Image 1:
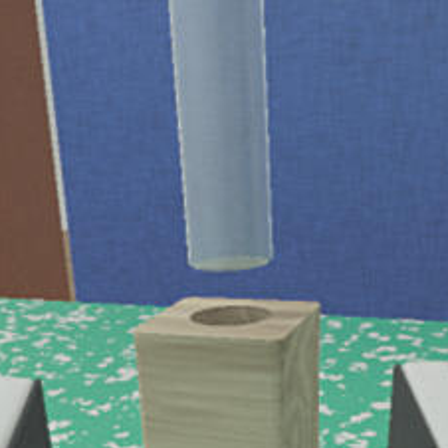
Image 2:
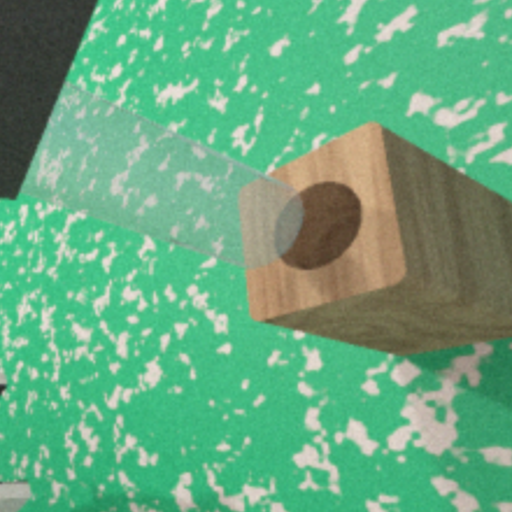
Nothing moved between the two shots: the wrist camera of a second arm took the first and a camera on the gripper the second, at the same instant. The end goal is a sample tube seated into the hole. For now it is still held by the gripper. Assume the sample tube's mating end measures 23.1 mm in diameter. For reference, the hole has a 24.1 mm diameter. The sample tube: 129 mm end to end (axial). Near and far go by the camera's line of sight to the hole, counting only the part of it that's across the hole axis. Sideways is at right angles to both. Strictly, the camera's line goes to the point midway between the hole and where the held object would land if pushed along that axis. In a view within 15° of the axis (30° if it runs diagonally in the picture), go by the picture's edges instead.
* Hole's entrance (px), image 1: (230, 315)
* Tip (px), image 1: (230, 263)
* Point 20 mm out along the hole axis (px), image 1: (228, 245)
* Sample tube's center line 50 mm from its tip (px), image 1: (219, 64)
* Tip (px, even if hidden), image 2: (262, 226)
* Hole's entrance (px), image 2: (314, 226)
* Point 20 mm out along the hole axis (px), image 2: (267, 207)
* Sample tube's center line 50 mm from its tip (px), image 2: (119, 169)
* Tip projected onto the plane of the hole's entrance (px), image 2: (299, 240)
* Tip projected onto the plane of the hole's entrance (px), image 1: (233, 319)
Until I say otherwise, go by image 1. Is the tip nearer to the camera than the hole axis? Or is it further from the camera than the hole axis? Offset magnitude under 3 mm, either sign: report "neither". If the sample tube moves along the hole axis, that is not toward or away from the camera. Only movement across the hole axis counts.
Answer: Nearer
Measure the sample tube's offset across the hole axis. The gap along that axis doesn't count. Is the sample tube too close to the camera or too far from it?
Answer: Too close
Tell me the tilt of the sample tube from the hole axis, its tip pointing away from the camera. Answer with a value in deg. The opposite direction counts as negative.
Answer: 0
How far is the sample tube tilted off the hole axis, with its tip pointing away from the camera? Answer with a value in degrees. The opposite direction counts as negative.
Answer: 0
